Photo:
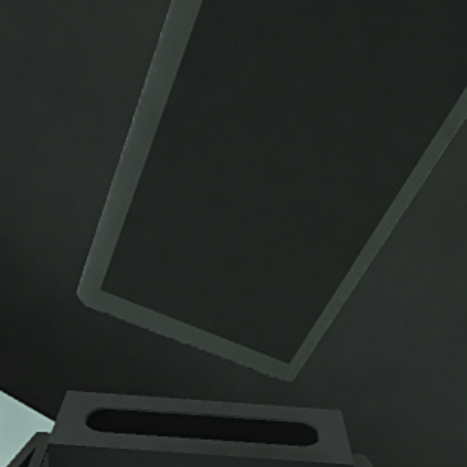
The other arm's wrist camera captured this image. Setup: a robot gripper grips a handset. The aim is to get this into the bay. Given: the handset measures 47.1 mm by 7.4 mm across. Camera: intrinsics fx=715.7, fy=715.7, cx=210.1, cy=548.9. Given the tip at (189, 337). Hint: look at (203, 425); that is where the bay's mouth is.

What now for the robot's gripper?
Tilt the handset's back end 20 deg left and 11 deg to the far side, pivoting on its tip. Turn it 3 deg clockwise, as seen from its back end. Shift the handset 3.9 mm right and 1.8 mm to the near side. Then slide it straight in.
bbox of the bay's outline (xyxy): [83, 405, 320, 446]
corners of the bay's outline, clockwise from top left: (91, 405), (315, 421), (320, 446), (83, 429)
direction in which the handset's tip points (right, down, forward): [-0.40, 0.57, 0.71]
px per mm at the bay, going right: 4.6
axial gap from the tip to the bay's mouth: 18.9 mm
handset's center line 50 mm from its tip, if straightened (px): (204, 33)
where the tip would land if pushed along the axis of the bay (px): (185, 420)
